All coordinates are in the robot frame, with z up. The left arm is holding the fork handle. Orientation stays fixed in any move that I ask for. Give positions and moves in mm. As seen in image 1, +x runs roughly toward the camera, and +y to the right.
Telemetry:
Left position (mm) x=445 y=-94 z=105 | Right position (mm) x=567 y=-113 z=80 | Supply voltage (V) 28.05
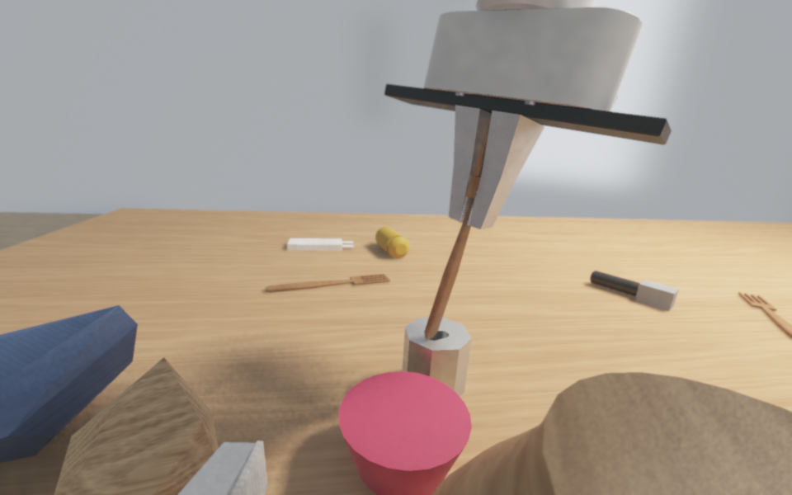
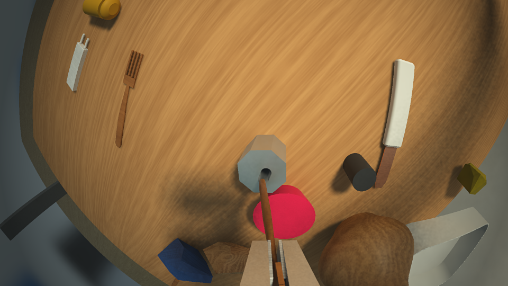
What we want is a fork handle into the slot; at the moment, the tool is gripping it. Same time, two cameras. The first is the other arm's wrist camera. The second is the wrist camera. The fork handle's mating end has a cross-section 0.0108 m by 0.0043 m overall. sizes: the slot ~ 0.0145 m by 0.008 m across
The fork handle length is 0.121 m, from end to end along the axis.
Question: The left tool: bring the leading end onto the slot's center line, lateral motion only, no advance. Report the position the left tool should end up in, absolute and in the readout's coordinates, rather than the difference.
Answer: x=442 y=-89 z=105

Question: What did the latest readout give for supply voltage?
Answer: 28.05 V
